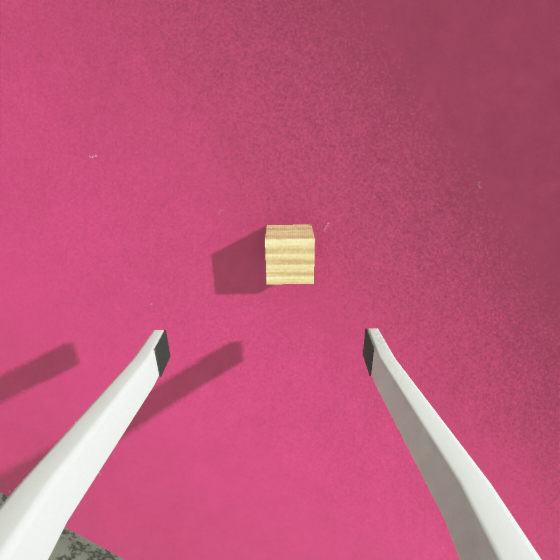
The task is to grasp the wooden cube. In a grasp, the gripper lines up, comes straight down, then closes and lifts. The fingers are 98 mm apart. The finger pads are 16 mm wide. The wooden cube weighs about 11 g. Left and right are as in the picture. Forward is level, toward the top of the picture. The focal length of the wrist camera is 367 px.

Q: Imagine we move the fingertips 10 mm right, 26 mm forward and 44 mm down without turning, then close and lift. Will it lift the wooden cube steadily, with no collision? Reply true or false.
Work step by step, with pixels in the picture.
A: Open fingertips: (200, 262) and (369, 260)
Their height above the table: 14 mm
Way in: clear.
The fingers overlap it by 12 mm from their tips.
Width at the pads: 26 mm
Once gripped, the pads press on it head-on.
Weight: about 11 g
Center of mass: (289, 253), 4 mm horizontally from the middle of where it's gripped
The pads can hold that.
Answer: true

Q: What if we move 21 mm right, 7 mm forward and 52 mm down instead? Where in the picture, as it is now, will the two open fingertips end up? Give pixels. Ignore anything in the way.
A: (225, 285) and (382, 284)

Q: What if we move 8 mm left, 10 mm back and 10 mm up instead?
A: (148, 372) and (349, 370)

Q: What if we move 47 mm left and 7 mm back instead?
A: (79, 354) and (270, 353)

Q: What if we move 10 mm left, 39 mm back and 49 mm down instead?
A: (181, 349) and (328, 348)

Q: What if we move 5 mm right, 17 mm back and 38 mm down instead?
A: (197, 330) and (357, 329)

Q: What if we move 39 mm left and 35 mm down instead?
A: (118, 308) and (284, 307)
